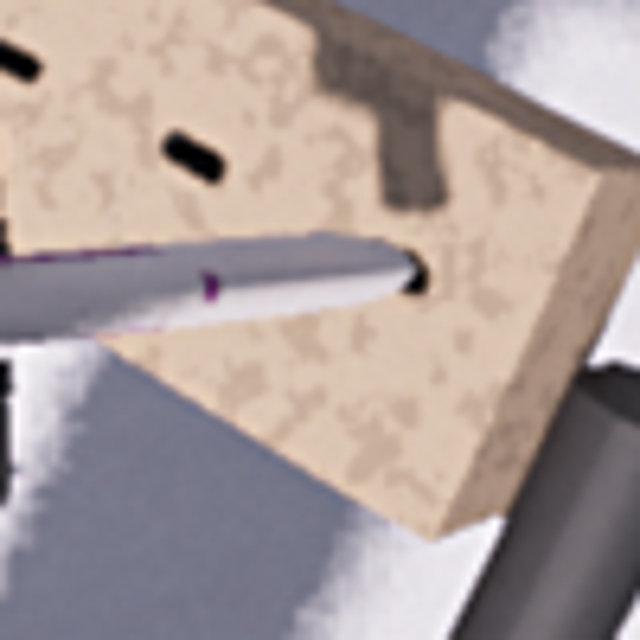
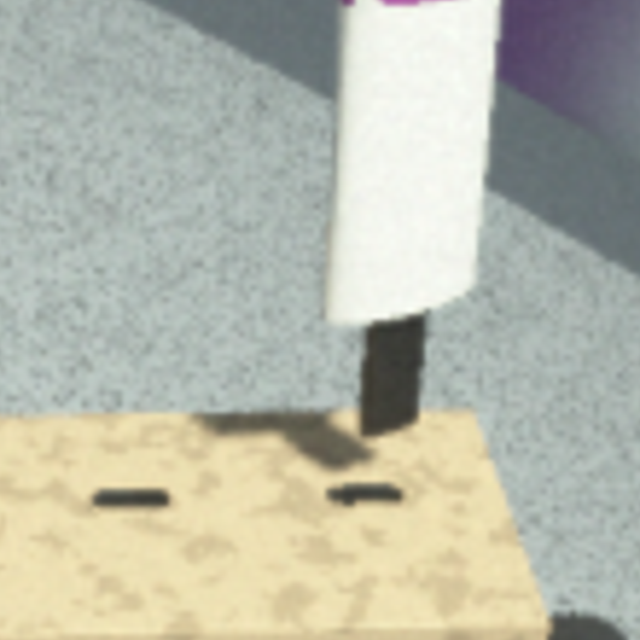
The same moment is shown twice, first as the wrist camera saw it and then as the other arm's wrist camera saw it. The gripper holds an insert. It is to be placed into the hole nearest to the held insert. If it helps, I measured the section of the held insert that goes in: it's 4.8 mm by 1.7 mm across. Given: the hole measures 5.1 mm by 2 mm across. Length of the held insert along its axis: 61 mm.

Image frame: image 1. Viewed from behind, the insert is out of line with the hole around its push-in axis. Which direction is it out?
Counterclockwise

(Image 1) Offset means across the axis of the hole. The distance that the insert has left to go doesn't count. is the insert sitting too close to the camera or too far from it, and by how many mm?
too close to the camera, 2 mm

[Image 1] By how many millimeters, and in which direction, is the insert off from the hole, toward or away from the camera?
2 mm toward the camera

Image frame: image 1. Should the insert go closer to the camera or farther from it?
Farther
